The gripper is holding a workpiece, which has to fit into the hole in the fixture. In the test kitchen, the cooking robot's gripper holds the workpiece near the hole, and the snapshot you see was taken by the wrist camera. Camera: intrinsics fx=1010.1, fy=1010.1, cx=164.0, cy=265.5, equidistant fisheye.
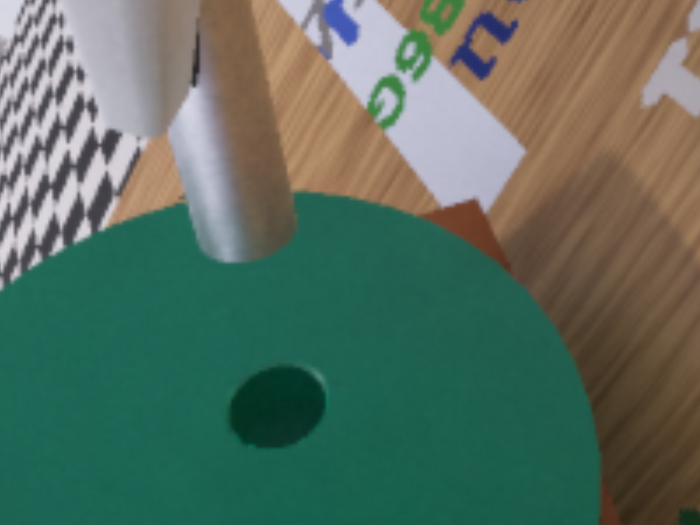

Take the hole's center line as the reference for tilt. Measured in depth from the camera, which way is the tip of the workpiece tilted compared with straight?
Toward the camera
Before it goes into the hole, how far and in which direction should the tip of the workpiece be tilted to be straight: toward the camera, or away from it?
6° away from the camera
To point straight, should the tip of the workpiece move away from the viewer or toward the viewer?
away
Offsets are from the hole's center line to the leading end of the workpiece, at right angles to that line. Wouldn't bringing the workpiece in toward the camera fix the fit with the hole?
Yes
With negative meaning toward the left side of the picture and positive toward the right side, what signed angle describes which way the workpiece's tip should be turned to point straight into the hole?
+6°
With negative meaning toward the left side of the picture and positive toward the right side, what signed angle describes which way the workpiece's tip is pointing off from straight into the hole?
-6°
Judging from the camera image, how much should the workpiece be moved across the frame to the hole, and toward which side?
4 mm toward the left
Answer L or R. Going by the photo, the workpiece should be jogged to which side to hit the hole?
L
